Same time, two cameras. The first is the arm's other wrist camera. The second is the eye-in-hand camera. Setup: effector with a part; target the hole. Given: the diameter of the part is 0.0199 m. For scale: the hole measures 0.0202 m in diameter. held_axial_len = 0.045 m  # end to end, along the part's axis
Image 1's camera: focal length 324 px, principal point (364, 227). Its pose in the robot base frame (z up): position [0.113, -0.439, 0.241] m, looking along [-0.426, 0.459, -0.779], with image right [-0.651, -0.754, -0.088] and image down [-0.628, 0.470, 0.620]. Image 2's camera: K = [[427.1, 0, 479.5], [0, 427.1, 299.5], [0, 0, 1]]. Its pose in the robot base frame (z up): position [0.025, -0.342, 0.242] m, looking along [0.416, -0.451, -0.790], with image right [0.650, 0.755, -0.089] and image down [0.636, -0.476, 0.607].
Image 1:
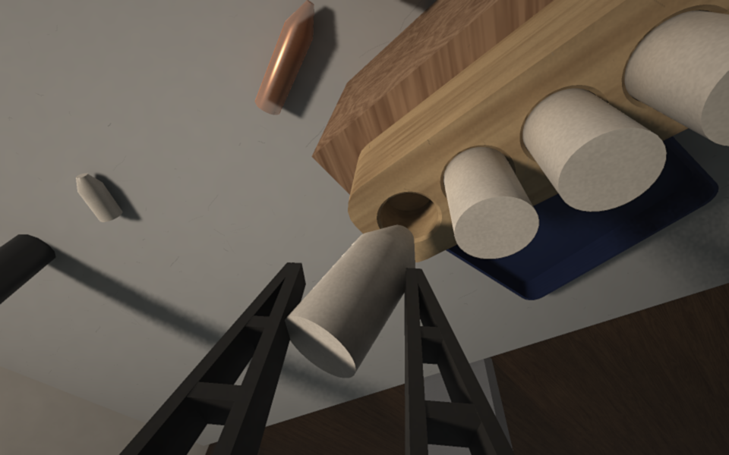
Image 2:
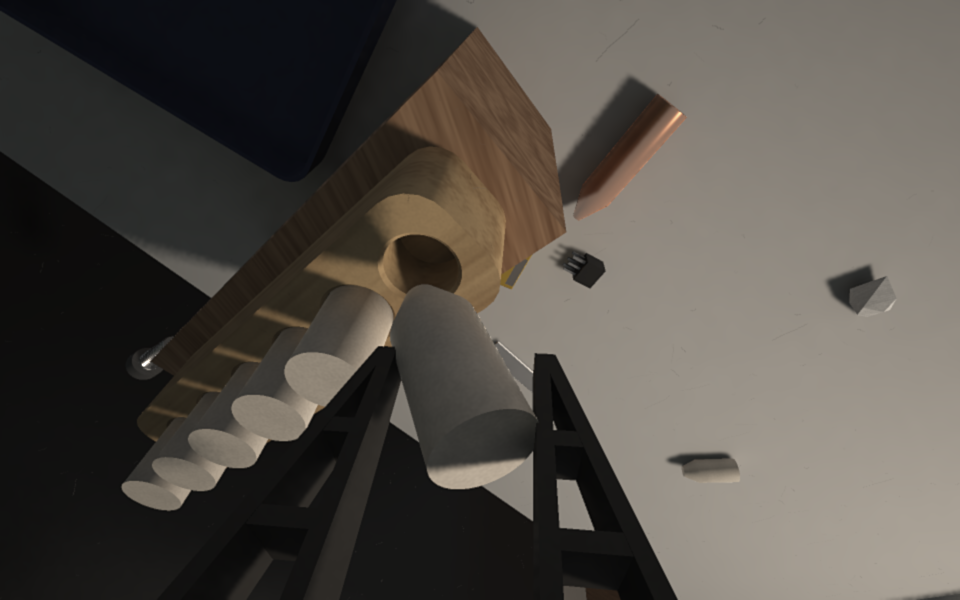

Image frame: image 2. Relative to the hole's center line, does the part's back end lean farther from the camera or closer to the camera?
Closer
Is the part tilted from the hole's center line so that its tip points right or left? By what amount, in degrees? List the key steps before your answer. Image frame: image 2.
Tip at (422, 299)
30 mm back along its center line: (459, 388)
If it were straight, that would be at (390, 396)
The difference has a component of 61.8 px right
At about 5.27 px/mm, that's 61.8 / 5.27 = 11.7 mm
Its back end leans asin(11.7 / 30) = 23° that way, so its tip points left
Answer: 23 deg left
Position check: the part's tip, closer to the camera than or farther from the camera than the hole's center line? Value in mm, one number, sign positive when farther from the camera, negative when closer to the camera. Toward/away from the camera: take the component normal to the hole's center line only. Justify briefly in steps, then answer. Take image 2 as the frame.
Image 2: tip at (422, 299), hole at (419, 270)
Image 1: tip at (401, 236), hole at (408, 219)
Let g be the gap along the axis, d the offset away from image 2's camera, and s the offset to the right in image 2
s ≈ 2.9 mm
In image 2 it looks 6.5 mm out along the axis: 0.59 g + 0.81 d - 0.02 s = 6.5
In image 1 it looks 5.5 mm out along the axis: 0.6 g - 0.72 d - 0.35 s = 5.5
Solving: g = 11.0 mm, d = 0.1 mm
Answer: 0.1
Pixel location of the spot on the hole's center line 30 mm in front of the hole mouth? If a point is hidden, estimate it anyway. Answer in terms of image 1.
(410, 284)
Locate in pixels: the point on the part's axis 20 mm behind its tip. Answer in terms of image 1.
(370, 277)
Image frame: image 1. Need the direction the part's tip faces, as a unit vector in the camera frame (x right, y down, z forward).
[0.50, -0.55, 0.67]
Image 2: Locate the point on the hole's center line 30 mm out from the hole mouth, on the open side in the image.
(390, 350)
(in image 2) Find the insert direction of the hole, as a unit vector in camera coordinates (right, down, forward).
[0.09, -0.61, 0.79]
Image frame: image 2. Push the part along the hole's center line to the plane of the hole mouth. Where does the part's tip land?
(430, 274)
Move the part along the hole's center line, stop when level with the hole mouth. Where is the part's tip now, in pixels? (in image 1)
(401, 216)
